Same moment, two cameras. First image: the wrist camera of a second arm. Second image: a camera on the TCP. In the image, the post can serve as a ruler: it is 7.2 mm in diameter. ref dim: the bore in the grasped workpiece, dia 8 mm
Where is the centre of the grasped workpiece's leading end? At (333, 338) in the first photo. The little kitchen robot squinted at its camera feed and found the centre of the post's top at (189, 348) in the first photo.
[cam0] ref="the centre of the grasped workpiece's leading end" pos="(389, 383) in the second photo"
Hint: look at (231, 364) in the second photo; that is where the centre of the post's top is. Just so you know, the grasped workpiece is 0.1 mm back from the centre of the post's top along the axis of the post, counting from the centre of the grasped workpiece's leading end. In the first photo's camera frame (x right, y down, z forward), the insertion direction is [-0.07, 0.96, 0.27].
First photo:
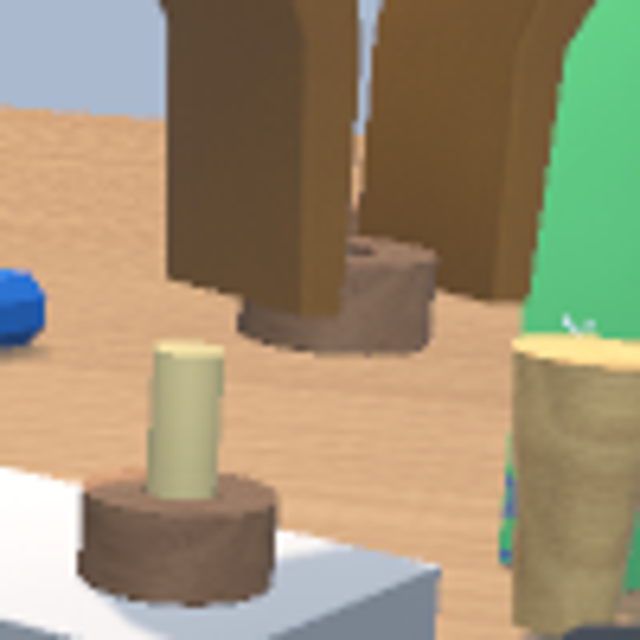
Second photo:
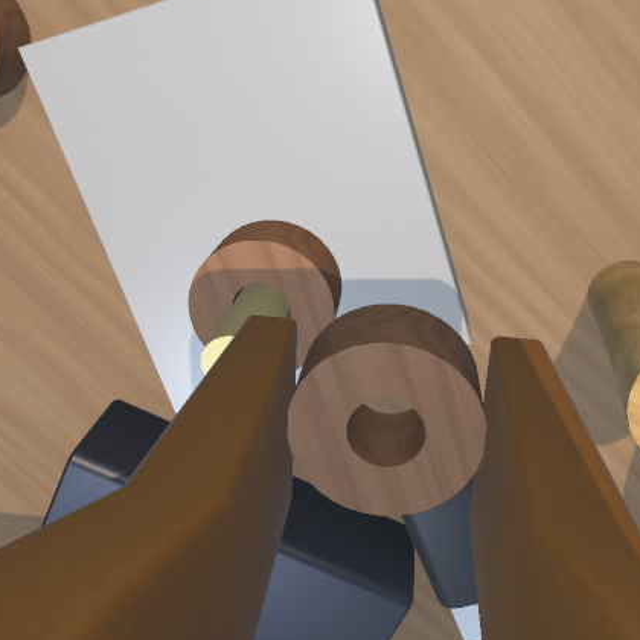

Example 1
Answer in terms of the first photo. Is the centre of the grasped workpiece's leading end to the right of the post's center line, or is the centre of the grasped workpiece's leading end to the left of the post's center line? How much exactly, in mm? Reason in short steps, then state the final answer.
Leading end at (333, 338), post at (189, 348)
Gap along the axis ≈ 0.1 mm
Pushed straight on, it lands at (333, 339)
Its miss has a component of 142.7 px right
Scale that way ≈ 9.71 px/mm
Offset = 142.7 / 9.71 = 14.7 mm
Final answer: 14.7 mm right
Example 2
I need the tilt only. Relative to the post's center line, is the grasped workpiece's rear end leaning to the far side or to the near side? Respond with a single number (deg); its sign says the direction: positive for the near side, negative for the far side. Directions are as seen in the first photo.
0
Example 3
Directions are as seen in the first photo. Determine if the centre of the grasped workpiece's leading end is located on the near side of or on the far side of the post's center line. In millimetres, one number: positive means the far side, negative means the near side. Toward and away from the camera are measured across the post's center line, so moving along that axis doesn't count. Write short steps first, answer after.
The first photo: leading end at (333, 338), post at (189, 348)
The second photo: leading end at (389, 383), post at (231, 364)
Let g be the gap along the axis, d the offset away from the first photo's camera, and s the offset to the right in the first photo
s ≈ 14.7 mm
In the first photo it looks 2.1 mm out along the axis: 0.98 g + 0.18 d - 0.01 s = 2.1
In the second photo it looks -5.9 mm out along the axis: 0.55 g - 0.81 d + 0.2 s = -5.9
Solving: g = 0.3 mm, d = 11.1 mm
Final answer: 11.1
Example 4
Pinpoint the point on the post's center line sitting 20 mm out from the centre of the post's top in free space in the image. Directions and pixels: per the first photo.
(202, 149)
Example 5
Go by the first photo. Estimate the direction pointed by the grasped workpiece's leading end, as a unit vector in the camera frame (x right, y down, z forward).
[-0.07, 0.96, 0.27]
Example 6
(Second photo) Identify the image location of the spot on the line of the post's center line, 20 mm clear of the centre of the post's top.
(168, 481)
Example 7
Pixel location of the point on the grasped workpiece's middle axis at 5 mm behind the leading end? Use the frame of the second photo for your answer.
(387, 408)
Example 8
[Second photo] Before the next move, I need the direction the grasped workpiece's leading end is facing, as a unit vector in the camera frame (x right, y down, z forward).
[0.06, -0.29, 0.96]
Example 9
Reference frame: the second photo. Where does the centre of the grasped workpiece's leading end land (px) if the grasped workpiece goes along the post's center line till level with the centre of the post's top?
(389, 382)
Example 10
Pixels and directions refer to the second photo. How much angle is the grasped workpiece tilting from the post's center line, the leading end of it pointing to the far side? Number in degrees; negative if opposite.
0
